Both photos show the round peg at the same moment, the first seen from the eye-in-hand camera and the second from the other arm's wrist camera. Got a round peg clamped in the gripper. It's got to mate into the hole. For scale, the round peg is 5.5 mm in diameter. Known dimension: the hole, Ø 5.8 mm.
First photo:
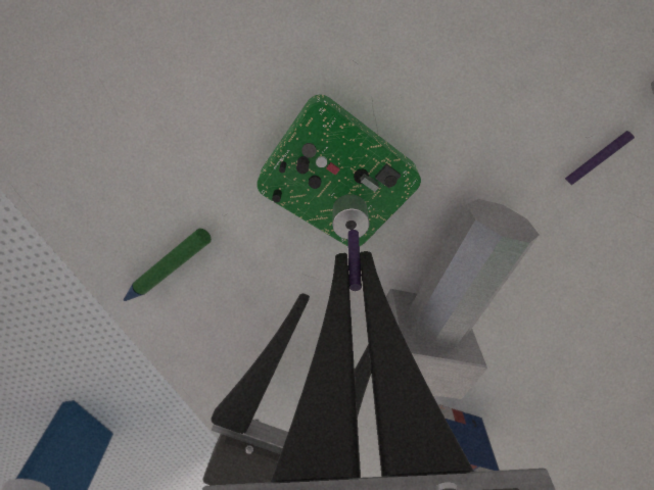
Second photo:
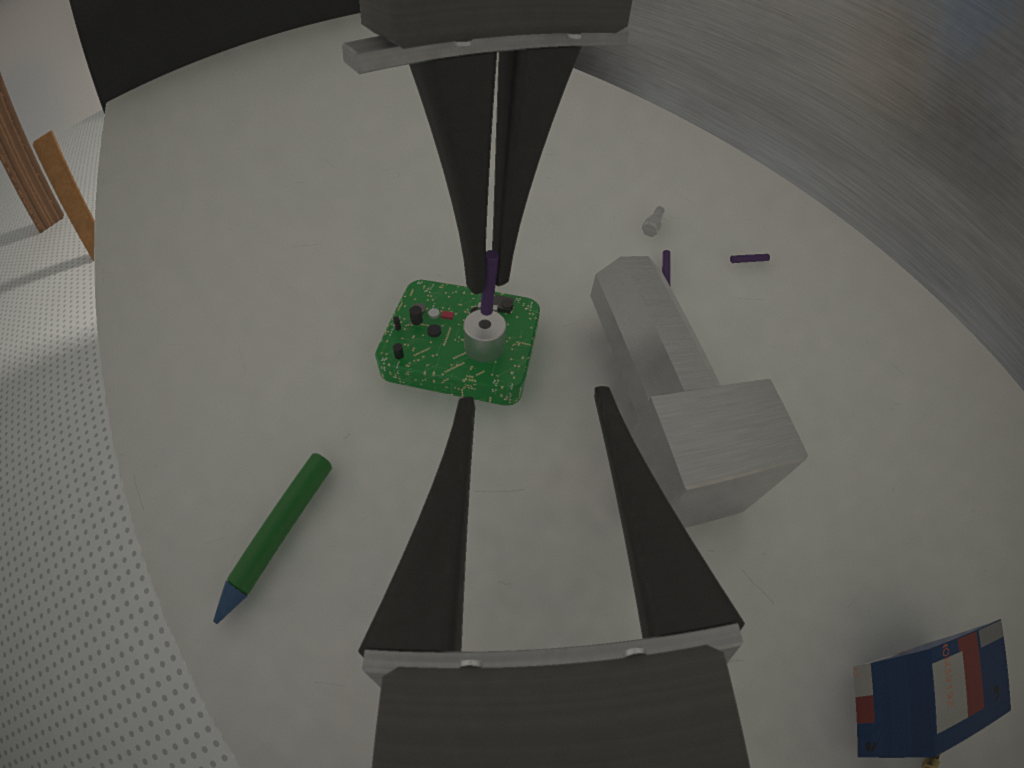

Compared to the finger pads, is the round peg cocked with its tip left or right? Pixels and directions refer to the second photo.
right
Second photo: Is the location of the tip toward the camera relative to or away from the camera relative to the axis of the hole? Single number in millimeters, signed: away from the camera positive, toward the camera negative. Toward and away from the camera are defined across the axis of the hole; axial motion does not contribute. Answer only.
0.6
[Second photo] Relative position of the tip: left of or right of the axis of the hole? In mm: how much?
right, 0.6 mm
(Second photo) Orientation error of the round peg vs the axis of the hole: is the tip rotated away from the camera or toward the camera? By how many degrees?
away, 7°
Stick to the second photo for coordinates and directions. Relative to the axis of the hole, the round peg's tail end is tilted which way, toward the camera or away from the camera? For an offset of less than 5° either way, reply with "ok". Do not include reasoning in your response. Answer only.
toward
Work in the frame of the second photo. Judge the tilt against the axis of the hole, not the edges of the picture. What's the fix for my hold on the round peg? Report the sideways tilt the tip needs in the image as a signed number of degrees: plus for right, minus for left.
2°
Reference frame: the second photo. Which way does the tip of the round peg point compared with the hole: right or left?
Left
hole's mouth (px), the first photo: [351, 224]
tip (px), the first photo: [353, 233]
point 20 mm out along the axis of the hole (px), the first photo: [352, 248]
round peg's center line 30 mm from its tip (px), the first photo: [355, 277]
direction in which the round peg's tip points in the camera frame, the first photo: [0.01, -0.69, 0.72]
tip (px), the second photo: [486, 311]
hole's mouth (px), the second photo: [484, 324]
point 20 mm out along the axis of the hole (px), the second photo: [485, 291]
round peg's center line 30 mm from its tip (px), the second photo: [490, 264]
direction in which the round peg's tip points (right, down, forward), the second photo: [-0.09, 0.48, 0.87]
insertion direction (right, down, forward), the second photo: [-0.06, 0.57, 0.82]
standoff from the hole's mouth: 7.8 mm
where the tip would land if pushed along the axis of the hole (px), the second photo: [486, 323]
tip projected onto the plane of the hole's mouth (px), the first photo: [352, 224]
